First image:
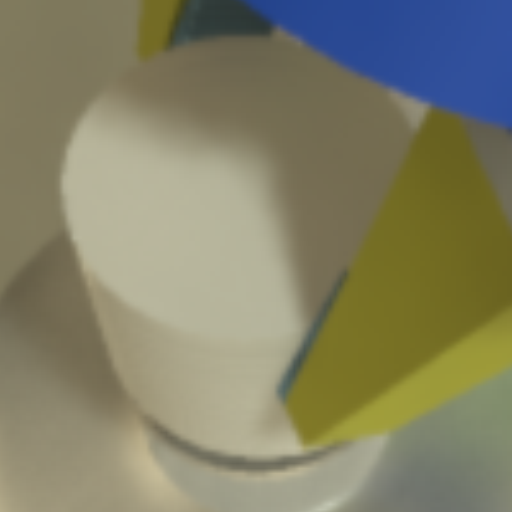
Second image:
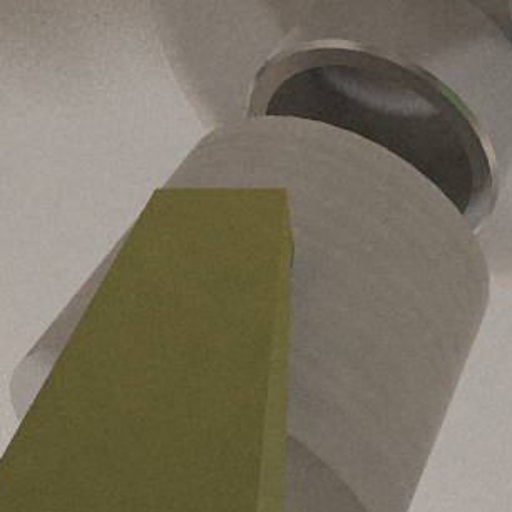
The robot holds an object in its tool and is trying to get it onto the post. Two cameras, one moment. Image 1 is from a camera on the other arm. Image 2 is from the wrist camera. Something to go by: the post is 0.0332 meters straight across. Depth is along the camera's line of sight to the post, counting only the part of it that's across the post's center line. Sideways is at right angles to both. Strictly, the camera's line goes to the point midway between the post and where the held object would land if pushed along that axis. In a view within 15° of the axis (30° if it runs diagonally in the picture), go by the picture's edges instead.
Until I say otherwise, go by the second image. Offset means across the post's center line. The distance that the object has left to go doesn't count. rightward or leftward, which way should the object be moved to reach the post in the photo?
leftward
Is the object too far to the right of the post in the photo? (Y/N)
Y
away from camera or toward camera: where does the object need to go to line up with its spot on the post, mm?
toward camera, 1.0 mm
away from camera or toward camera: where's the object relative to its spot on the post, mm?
away from camera, 1.0 mm
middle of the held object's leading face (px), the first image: [267, 317]
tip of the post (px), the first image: [260, 359]
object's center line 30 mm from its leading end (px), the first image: [249, 186]
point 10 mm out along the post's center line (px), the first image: [254, 323]
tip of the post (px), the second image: [365, 159]
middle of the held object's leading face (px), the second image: [330, 248]
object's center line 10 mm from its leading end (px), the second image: [291, 314]
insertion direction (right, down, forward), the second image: [0.36, -0.65, 0.66]
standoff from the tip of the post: 13.6 mm
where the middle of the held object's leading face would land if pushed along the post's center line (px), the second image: [375, 171]
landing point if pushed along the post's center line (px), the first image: [274, 366]
